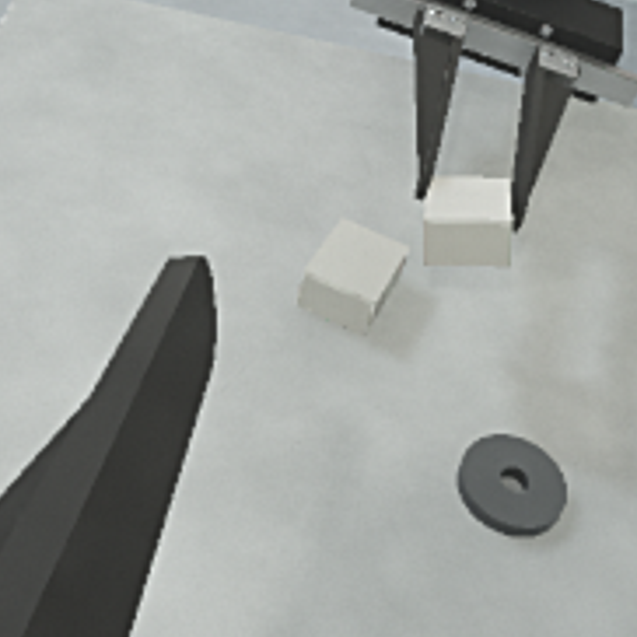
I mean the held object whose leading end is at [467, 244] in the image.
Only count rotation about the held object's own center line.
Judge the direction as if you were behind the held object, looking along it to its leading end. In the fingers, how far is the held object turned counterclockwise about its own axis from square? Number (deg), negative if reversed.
-18.9

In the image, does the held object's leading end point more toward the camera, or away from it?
Toward
